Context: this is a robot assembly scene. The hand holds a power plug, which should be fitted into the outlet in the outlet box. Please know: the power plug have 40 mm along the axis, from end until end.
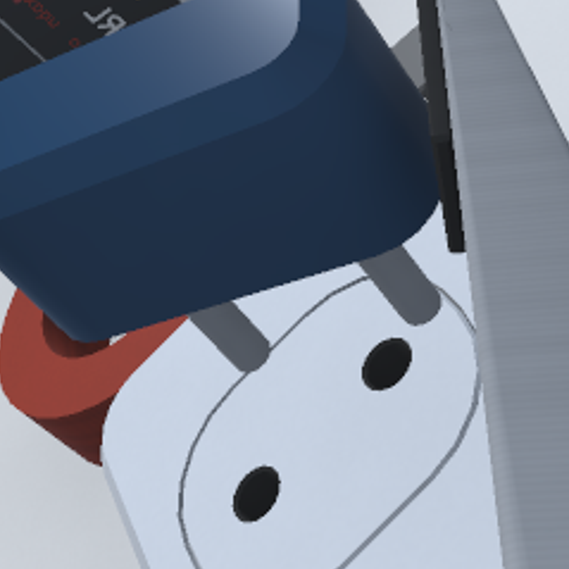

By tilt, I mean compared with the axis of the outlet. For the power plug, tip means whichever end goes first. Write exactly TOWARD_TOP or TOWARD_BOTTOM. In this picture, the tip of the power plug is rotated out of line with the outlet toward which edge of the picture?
TOWARD_BOTTOM
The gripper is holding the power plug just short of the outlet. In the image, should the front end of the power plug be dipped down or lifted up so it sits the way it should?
up
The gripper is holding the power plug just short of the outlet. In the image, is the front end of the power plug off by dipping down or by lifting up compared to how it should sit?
down
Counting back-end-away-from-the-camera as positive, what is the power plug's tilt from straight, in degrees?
-7 degrees
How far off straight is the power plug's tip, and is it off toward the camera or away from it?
7°, away from the camera
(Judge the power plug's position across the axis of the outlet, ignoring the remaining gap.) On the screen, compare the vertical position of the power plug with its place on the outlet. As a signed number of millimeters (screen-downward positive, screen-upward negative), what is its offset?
-8 mm
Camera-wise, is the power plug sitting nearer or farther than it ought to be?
nearer
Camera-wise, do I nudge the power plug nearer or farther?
farther
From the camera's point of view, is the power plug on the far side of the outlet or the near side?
The near side
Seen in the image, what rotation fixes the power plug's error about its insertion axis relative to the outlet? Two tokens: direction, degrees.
anticlockwise 32
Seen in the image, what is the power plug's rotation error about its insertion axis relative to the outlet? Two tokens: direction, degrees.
clockwise 32
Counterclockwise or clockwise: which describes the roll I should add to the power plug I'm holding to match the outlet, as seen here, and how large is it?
Counterclockwise, 32°.
